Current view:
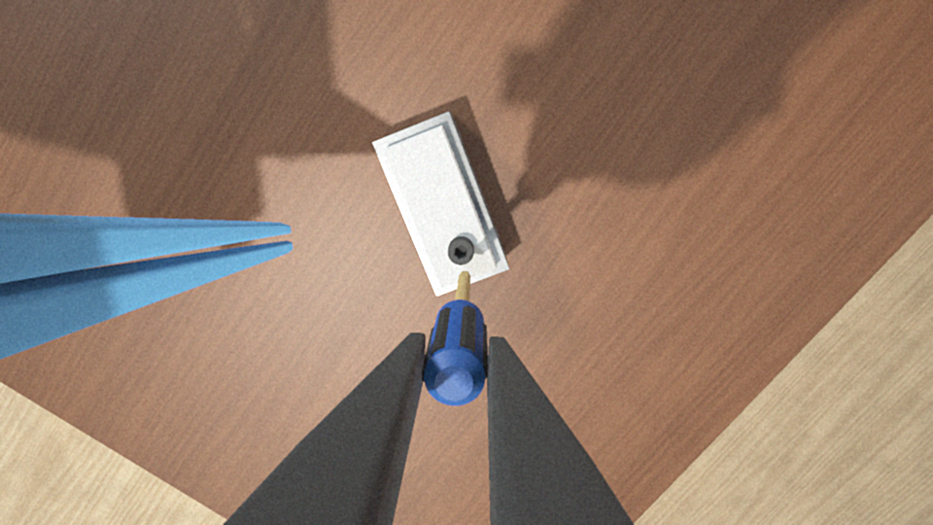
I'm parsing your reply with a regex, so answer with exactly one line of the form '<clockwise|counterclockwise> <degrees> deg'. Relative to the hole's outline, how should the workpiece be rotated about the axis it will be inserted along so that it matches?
counterclockwise 24 deg
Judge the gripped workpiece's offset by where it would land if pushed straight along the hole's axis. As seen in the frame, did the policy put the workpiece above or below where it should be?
Below
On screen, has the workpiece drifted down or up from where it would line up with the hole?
Down
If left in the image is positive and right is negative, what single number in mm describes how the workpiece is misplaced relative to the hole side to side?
-2.1 mm
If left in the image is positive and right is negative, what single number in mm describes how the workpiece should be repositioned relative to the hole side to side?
+2.1 mm
